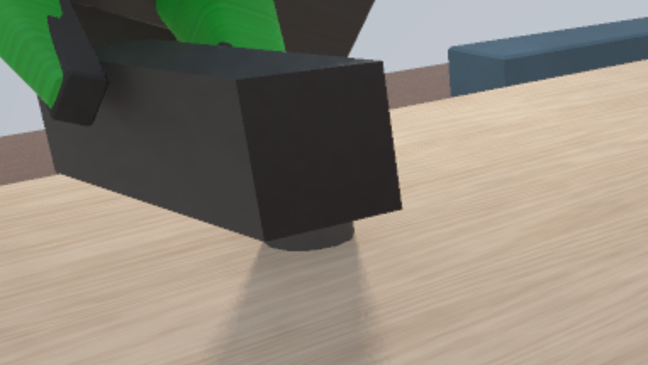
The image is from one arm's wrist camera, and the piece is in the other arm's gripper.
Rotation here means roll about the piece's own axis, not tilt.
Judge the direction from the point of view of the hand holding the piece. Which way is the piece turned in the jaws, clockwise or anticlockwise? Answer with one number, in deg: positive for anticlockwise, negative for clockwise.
-21
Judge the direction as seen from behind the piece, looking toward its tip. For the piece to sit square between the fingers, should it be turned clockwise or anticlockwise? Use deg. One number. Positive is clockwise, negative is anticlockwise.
-21
